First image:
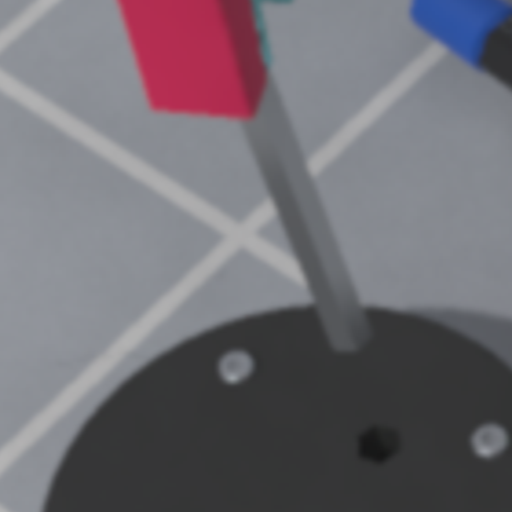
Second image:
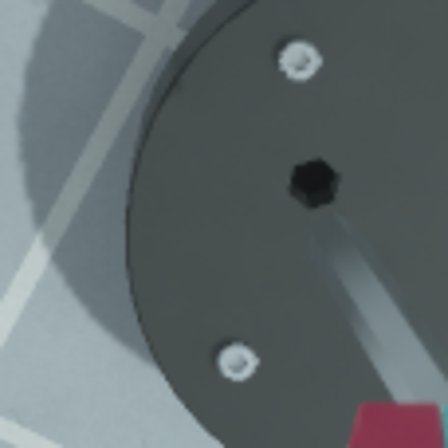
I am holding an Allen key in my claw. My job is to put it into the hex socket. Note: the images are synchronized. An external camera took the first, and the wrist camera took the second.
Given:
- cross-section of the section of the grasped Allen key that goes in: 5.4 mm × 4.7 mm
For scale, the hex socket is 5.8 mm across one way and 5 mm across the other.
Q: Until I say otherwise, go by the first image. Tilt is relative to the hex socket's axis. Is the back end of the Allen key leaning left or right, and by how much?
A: Left, 4°
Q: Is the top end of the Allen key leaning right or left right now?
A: Left
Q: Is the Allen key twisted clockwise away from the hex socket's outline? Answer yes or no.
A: No
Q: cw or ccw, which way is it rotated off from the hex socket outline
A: ccw
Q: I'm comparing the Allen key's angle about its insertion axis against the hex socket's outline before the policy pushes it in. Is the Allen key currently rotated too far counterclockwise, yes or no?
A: Yes.
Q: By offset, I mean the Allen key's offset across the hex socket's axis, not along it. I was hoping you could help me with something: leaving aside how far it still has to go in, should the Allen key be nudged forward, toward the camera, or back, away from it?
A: back
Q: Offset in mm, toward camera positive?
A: 0.7 mm
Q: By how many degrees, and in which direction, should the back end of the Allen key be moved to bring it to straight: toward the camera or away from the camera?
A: 6°, away from the camera
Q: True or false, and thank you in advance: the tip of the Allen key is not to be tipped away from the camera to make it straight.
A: True
